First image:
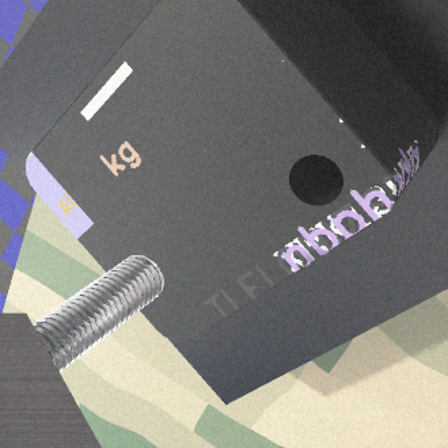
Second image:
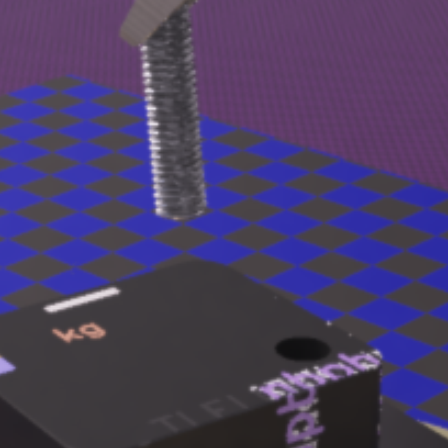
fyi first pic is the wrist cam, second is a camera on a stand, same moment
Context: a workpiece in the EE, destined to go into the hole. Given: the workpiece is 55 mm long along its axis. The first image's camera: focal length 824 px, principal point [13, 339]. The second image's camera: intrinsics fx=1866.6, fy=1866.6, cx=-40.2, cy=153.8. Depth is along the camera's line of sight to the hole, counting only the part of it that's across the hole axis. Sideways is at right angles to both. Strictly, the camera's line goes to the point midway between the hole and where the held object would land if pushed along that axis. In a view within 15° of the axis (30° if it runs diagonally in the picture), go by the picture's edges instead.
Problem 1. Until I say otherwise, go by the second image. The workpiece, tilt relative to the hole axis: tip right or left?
Right
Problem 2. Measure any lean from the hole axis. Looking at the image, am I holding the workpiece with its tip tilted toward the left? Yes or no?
No
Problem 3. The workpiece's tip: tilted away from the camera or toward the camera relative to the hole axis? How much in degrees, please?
3 degrees toward
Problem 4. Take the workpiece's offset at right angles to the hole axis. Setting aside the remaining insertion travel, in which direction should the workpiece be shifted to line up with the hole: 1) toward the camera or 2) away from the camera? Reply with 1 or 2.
2
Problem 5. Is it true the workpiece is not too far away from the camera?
Yes
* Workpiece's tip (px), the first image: [144, 276]
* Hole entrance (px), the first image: [315, 180]
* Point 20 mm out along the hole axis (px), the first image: [279, 221]
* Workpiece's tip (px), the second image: [181, 211]
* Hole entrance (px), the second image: [302, 349]
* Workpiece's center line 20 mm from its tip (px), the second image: [172, 112]
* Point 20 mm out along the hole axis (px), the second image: [304, 257]
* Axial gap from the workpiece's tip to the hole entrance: 32.2 mm
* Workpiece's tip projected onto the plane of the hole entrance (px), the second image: [182, 362]
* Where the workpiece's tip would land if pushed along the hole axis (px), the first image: [212, 210]
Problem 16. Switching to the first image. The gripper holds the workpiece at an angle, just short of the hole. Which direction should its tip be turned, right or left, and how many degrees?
Left, 5 degrees
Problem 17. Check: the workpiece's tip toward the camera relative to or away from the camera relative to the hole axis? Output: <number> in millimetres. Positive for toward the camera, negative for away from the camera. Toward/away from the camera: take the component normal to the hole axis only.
-21.9
